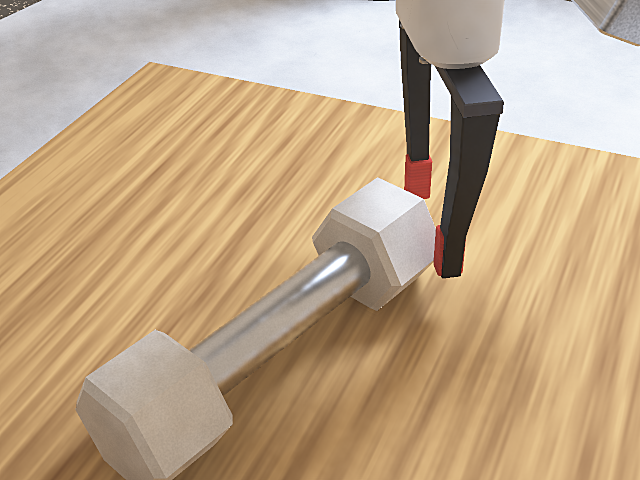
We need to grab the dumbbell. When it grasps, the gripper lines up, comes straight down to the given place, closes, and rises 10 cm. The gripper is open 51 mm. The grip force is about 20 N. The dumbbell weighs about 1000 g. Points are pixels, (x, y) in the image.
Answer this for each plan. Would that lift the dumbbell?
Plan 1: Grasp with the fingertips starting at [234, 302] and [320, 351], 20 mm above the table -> Yes.
